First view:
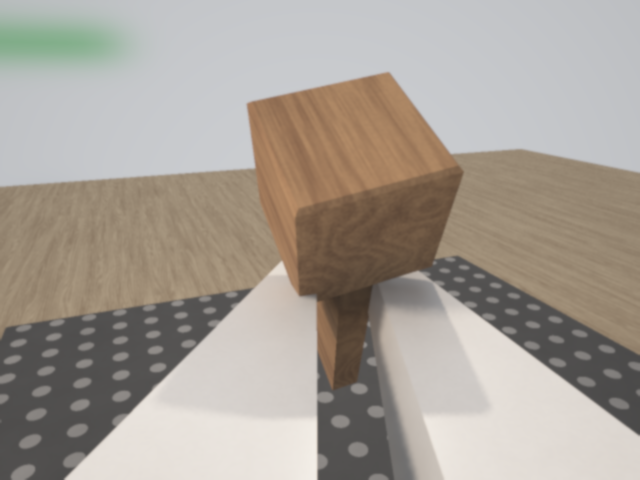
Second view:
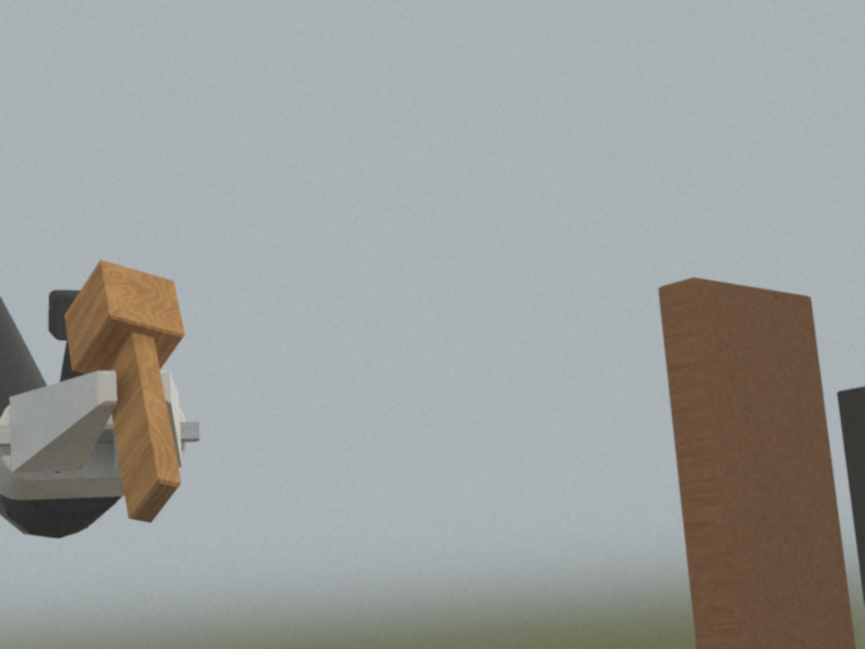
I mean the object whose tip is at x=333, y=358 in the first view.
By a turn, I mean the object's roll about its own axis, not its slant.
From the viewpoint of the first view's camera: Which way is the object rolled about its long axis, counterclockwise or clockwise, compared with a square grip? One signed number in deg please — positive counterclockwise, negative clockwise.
19
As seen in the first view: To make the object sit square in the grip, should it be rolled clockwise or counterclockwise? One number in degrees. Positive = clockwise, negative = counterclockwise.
19
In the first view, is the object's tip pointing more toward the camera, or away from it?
away
